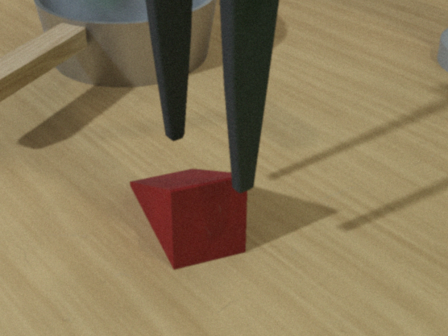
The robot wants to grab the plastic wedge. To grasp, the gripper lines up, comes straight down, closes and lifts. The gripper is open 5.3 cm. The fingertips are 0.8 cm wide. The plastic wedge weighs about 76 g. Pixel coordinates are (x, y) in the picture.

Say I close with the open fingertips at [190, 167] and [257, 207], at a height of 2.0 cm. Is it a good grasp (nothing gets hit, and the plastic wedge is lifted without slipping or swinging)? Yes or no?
No
